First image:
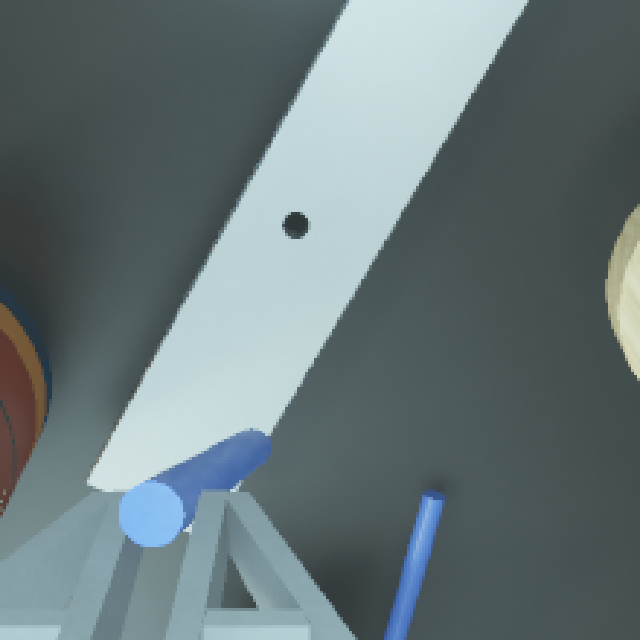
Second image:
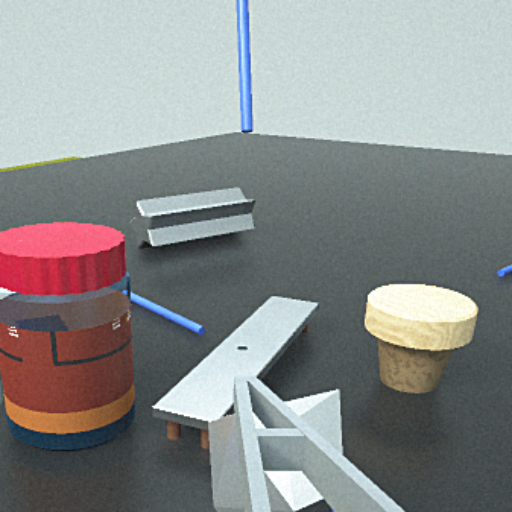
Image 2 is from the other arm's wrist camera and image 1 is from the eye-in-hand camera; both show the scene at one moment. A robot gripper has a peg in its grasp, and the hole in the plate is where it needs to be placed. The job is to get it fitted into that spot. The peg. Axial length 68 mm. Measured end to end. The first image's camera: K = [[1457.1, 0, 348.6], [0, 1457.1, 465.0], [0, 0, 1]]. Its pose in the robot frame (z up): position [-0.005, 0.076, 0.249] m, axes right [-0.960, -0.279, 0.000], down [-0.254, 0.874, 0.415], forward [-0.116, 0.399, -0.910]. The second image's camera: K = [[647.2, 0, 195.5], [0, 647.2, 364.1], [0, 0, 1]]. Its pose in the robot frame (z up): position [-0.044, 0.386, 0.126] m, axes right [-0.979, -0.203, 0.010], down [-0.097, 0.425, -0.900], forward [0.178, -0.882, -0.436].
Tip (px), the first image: (251, 447)
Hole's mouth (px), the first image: (296, 225)
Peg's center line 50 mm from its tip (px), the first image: (190, 488)
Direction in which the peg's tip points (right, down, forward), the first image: [0.03, -0.08, 1.00]
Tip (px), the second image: (247, 131)
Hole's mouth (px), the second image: (242, 348)
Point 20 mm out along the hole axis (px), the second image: (244, 303)
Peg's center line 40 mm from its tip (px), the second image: (242, 14)
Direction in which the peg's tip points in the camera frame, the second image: [0.05, 0.99, 0.10]
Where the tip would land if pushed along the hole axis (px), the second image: (238, 350)
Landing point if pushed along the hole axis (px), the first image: (283, 236)

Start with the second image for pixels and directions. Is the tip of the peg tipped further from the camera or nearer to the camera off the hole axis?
Nearer

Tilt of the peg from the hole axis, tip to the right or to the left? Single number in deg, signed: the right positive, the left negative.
5

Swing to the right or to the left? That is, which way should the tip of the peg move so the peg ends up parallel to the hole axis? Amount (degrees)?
Left, 5°

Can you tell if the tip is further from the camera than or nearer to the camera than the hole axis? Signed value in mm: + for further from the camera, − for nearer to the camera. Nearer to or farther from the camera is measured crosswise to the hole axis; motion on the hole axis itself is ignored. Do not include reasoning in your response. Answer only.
-2.2

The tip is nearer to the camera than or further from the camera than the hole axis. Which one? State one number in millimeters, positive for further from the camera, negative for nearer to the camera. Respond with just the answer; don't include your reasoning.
-2.2

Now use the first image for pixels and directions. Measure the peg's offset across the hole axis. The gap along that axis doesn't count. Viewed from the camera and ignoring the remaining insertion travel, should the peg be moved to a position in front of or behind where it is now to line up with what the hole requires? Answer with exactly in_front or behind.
in_front
